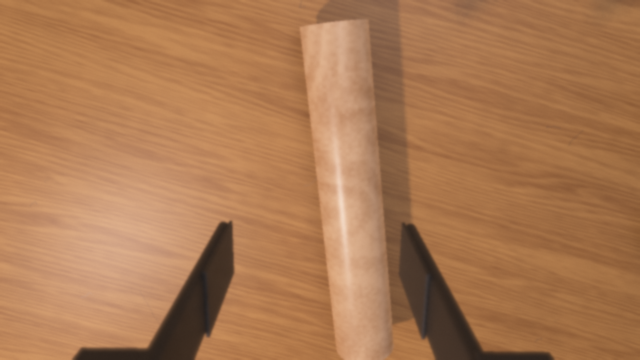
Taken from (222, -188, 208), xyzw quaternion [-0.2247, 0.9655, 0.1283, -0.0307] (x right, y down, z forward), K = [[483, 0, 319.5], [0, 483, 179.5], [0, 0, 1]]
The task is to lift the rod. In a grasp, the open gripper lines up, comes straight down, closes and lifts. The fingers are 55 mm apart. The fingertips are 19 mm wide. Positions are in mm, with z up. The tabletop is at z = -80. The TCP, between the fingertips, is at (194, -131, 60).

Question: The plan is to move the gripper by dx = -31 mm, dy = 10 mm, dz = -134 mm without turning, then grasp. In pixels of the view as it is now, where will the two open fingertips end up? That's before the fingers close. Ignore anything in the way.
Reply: (311, 195) and (401, 196)

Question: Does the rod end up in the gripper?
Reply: Yes.

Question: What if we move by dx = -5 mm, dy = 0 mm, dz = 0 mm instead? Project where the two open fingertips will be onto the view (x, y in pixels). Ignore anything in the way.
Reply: (246, 252) and (412, 254)

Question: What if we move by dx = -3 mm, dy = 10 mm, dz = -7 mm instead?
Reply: (232, 266) and (389, 268)

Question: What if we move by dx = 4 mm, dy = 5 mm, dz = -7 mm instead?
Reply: (220, 244) and (379, 246)

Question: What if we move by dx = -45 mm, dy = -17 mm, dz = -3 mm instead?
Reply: (376, 257) and (538, 259)

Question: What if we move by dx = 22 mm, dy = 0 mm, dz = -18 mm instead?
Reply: (186, 202) and (338, 204)

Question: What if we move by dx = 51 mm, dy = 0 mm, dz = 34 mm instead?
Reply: (24, 216) and (243, 218)

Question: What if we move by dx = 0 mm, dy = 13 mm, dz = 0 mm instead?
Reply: (217, 279) and (380, 281)
